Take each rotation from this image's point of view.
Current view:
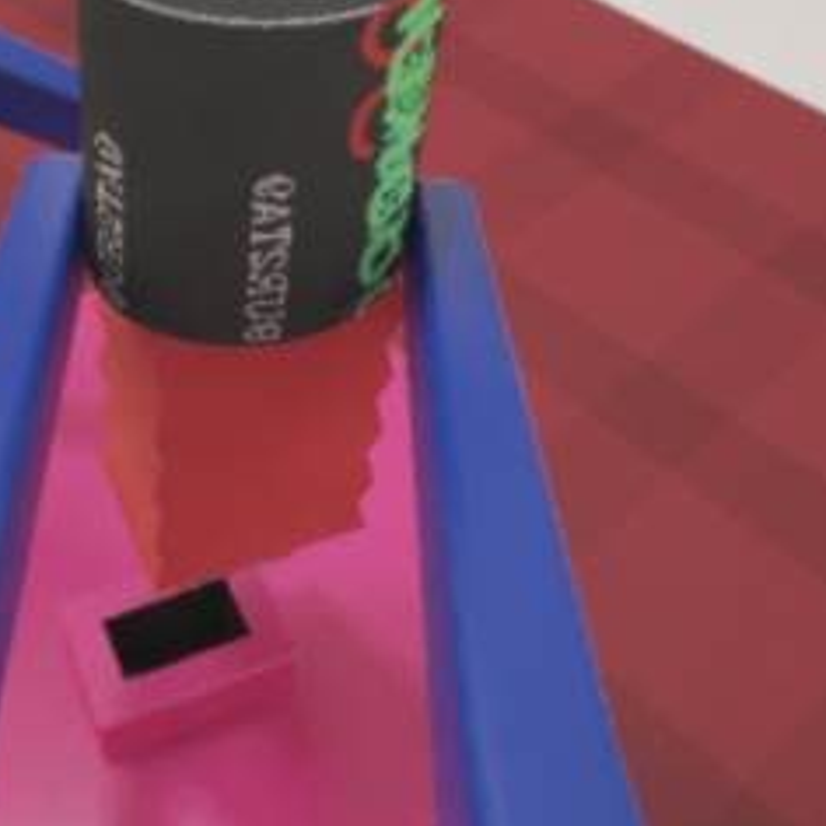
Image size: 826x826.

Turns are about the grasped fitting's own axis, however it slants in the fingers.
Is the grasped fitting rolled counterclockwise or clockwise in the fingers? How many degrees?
25° counterclockwise

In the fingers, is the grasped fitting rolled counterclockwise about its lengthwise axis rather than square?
Yes
